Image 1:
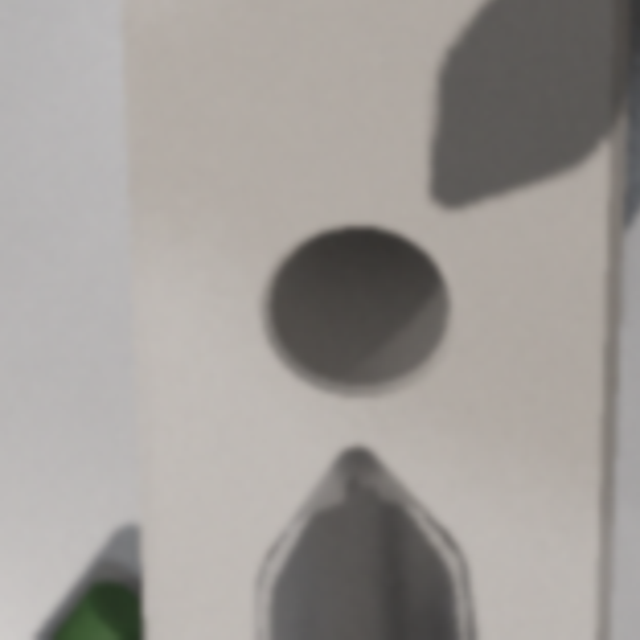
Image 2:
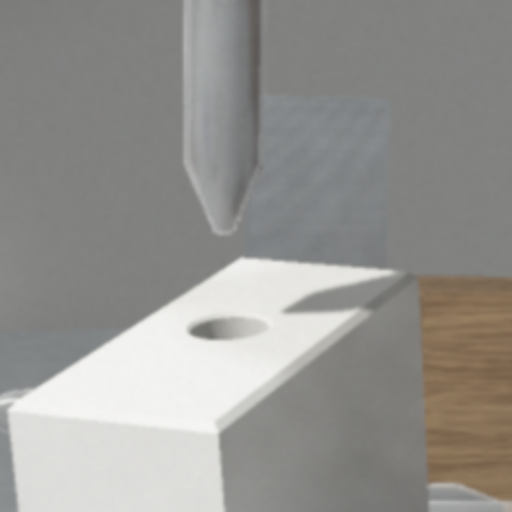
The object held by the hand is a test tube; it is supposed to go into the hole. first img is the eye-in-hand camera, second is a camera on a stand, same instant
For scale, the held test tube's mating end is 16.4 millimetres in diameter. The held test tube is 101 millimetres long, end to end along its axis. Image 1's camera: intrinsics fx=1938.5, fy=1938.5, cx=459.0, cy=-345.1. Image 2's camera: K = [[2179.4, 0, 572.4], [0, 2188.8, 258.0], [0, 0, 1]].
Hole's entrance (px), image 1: (359, 311)
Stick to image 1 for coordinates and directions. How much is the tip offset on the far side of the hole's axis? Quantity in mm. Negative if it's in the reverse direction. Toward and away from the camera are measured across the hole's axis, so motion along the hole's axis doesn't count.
0.7
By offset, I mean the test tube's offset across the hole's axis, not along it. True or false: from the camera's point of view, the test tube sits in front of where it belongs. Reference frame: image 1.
False
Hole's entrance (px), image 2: (229, 326)
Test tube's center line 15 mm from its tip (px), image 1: (362, 597)
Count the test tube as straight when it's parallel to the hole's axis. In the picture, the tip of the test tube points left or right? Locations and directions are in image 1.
left
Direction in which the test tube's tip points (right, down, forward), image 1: [-0.09, -0.24, 0.97]
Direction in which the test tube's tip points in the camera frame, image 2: [-0.06, 0.94, 0.32]
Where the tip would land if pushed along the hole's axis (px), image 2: (231, 327)
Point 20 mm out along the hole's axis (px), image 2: (222, 236)
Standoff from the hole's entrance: 21.2 mm
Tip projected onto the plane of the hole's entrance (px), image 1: (368, 318)
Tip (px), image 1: (355, 467)
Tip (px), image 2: (223, 231)
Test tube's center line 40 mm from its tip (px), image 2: (225, 45)
